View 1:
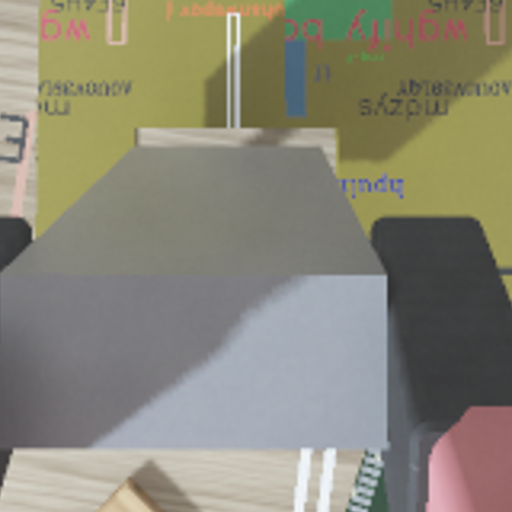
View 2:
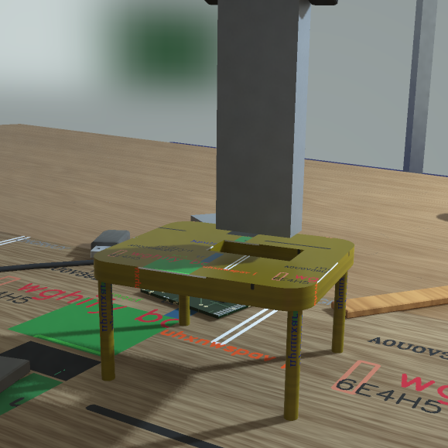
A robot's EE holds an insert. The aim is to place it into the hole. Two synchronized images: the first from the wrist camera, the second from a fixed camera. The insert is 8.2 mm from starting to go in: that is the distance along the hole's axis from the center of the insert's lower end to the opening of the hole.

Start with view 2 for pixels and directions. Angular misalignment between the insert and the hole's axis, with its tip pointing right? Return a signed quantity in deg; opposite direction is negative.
0.0
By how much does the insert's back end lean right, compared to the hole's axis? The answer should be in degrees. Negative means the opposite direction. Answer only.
0.0
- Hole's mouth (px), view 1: (236, 180)
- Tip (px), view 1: (227, 187)
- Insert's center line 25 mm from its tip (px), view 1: (222, 211)
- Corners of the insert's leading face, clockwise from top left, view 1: (134, 145), (320, 145), (321, 228), (133, 228)
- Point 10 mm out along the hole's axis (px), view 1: (234, 188)
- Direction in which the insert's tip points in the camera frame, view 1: [0.00, 0.07, 1.00]
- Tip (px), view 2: (258, 229)
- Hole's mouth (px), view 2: (255, 249)
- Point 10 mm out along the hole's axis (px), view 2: (256, 224)
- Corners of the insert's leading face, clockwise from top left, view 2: (215, 229), (230, 222), (301, 230), (290, 238)
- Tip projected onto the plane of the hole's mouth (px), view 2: (258, 250)
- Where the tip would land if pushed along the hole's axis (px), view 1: (228, 180)
